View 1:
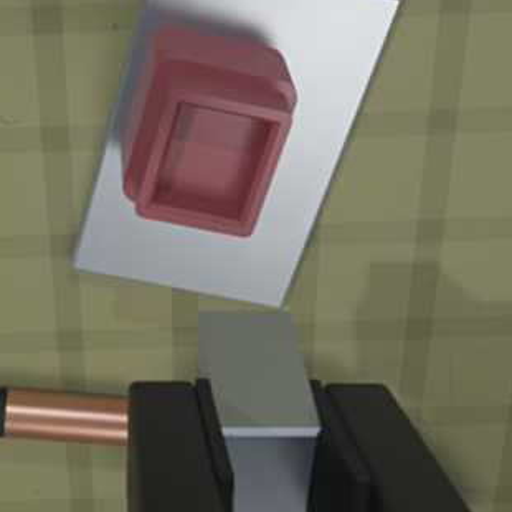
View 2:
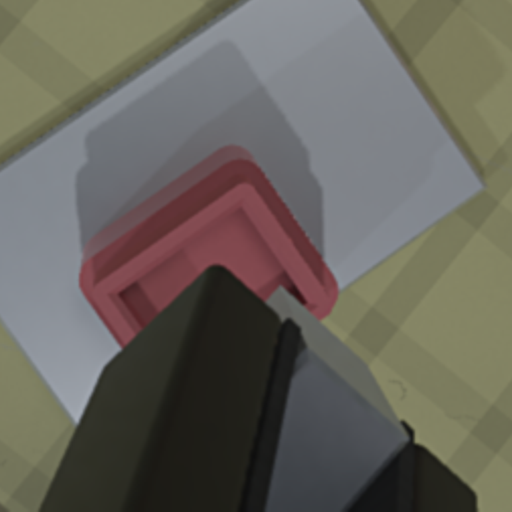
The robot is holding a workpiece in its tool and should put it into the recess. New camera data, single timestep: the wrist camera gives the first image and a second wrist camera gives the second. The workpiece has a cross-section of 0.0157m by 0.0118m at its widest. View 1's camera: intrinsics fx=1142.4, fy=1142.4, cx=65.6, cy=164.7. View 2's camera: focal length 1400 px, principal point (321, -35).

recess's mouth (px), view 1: (212, 166)
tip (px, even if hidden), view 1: (239, 354)
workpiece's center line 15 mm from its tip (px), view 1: (254, 431)
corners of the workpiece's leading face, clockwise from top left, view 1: (203, 311), (283, 311), (274, 394), (197, 394)
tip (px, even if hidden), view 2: (269, 382)
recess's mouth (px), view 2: (213, 299)
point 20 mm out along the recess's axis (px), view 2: (224, 342)
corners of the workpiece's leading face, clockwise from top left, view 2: (279, 292), (356, 362), (258, 472), (180, 403)
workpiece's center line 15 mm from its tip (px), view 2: (285, 433)
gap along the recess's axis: 44.6 mm
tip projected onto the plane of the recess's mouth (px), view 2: (235, 278)
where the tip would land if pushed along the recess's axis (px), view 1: (209, 186)
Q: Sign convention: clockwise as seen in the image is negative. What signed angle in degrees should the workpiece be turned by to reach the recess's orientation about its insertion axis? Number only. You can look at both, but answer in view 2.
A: -13
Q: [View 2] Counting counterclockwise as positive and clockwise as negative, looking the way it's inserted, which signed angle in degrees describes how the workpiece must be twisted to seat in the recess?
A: -13°
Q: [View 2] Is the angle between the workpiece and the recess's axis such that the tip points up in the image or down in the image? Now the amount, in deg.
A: 1° down
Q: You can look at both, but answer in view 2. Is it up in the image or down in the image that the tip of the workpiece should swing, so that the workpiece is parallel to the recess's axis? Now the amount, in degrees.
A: 1° up
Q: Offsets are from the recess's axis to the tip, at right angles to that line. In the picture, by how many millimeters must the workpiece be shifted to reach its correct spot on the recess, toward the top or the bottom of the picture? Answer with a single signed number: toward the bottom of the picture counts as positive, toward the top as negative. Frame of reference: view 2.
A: +2.7 mm
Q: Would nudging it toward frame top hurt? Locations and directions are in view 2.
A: Yes
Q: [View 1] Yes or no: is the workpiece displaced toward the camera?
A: No
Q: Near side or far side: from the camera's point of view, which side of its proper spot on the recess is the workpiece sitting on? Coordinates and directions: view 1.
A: Far side
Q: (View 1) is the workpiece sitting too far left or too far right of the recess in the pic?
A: too far left
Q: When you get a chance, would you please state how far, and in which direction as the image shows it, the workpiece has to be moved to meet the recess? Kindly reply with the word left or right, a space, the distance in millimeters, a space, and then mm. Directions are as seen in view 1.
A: right 1.0 mm
